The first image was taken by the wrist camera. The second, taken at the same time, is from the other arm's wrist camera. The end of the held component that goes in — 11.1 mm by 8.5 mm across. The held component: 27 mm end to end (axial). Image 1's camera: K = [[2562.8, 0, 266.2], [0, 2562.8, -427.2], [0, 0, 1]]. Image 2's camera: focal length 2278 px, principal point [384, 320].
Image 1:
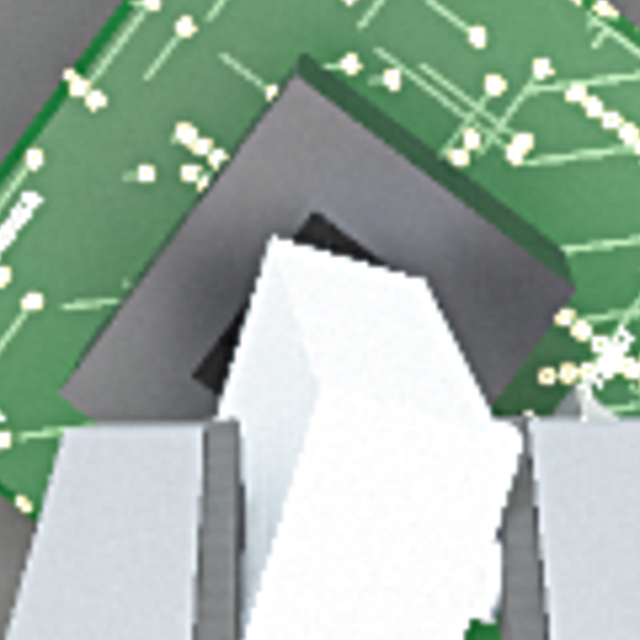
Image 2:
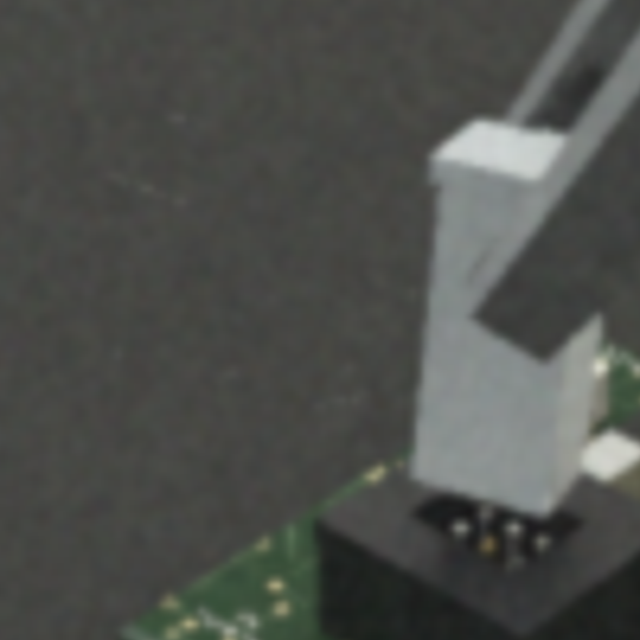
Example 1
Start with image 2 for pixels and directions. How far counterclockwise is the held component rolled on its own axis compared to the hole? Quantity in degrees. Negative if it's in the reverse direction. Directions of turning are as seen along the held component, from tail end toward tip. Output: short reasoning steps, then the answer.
Across its tip, its midline runs from [432, 459] to [564, 496]
Matched to the hole, that would run from [445, 451] to [552, 505]
So it's rolled about 20° counterclockwise
So: 20

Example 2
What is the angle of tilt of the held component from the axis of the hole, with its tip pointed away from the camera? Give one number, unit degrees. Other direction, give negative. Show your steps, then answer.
If it were straight, the held component would be seen about 54° from end-on
It's seen about 62° from end-on
Its tail end leans 62 - 54 = 8° away from the camera, so its tip points toward the camera
So: -8

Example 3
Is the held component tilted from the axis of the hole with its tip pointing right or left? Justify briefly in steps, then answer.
Tip at [497, 477]
20 mm back along its center line: [525, 242]
If it were straight, that would be at [500, 256]
The difference has a component of 24.5 px right
At about 13.56 px/mm, that's 24.5 / 13.56 = 1.8 mm
Its tail end leans asin(1.8 / 20) = 5° that way, so its tip points left
So: Left

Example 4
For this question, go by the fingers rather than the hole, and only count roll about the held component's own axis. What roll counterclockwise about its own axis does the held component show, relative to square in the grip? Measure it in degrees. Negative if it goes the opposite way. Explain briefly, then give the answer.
Across its tip, its midline runs from [432, 459] to [564, 496]
Square in the fingers, that would run from [427, 469] to [568, 485]
So it's rolled about 18° clockwise
So: -18
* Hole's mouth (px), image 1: [316, 342]
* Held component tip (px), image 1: [316, 357]
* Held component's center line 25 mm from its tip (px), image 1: [374, 537]
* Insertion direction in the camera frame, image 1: [0.05, 0.07, 1.00]
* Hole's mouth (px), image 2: [497, 518]
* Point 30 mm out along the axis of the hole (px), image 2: [501, 183]
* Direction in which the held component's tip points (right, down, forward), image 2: [-0.08, 0.90, 0.42]
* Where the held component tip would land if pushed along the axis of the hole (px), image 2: [497, 517]
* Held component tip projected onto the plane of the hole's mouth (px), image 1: [319, 341]
